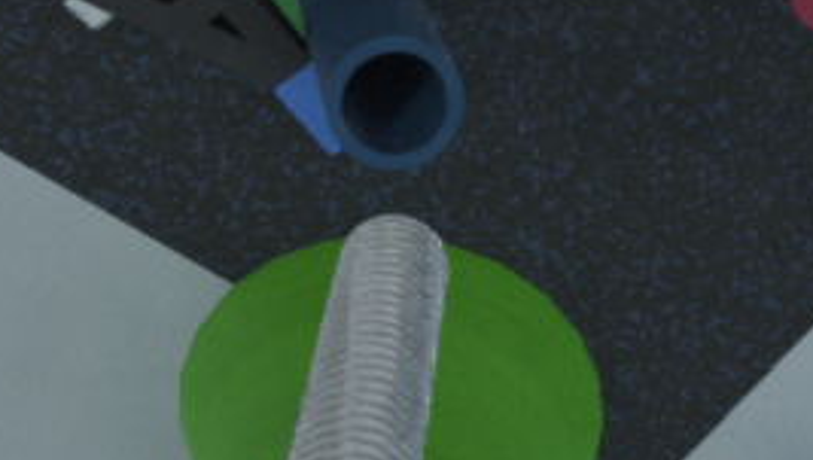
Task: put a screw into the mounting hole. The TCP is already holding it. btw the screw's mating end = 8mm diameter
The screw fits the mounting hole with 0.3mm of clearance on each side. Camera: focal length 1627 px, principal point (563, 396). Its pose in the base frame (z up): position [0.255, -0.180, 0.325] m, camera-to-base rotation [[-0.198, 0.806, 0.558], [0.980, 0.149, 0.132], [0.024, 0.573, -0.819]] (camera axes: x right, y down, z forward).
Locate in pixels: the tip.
(395, 261)
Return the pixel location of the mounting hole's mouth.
(395, 104)
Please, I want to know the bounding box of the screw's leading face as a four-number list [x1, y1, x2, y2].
[342, 213, 447, 308]
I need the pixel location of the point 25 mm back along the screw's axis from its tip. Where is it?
(359, 442)
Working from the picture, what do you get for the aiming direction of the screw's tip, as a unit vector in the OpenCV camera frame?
[0.00, -0.50, 0.86]
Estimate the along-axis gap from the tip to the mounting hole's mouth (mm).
15.8 mm
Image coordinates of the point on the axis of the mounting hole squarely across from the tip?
(422, 177)
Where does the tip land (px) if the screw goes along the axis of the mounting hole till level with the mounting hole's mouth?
(371, 180)
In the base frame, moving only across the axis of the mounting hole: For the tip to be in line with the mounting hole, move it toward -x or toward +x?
-x
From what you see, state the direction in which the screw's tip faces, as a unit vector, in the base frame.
[0.08, 0.04, -1.00]
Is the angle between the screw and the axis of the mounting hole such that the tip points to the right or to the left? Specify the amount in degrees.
right, 12 degrees
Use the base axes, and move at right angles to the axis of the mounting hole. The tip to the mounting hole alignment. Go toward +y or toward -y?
+y
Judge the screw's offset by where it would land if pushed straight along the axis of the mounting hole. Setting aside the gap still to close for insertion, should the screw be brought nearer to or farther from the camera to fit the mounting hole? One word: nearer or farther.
nearer
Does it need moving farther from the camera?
No.
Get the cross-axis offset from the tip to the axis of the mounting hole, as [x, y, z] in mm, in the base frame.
[-6.6, 0.9, -1.0]
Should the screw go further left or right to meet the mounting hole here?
right
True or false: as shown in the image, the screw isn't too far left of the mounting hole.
False
